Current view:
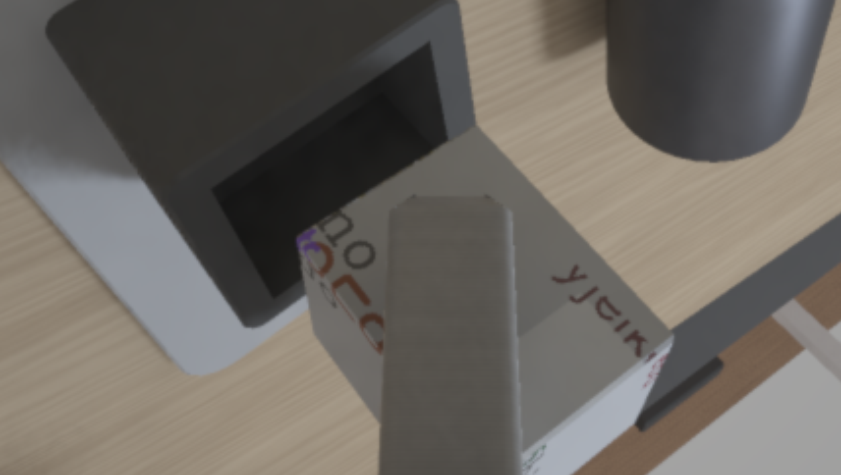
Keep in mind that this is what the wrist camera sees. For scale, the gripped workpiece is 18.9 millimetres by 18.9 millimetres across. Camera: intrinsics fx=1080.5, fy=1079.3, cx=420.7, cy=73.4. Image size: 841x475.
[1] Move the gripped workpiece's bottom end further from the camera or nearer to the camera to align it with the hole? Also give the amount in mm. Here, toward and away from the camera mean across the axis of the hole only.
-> 1.7 mm nearer
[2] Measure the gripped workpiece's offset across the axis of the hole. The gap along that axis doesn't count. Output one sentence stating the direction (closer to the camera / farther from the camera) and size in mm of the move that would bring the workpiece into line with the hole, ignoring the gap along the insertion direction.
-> Move it 1.7 mm closer to the camera.
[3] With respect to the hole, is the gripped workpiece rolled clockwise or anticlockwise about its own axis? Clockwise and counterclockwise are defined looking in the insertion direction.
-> clockwise
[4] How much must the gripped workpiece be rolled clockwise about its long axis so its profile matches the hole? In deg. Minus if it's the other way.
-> -7
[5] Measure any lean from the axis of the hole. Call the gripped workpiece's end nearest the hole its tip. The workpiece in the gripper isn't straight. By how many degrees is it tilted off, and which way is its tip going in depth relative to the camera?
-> 3°, tip toward the camera
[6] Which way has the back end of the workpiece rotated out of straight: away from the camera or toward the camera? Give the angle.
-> Away from the camera, 3°
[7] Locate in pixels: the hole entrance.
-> (346, 178)
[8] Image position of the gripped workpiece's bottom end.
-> (389, 230)
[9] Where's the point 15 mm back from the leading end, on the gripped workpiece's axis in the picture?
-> (492, 355)
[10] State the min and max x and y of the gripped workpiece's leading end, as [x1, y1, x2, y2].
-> [294, 122, 474, 330]
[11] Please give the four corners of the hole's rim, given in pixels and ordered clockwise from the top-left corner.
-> (210, 189), (430, 40), (453, 169), (273, 299)
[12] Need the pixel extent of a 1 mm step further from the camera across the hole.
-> 5.3
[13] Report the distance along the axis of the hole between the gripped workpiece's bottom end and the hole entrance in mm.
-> 6.2 mm
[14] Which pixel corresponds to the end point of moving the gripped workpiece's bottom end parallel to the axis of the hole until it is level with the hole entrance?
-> (351, 185)
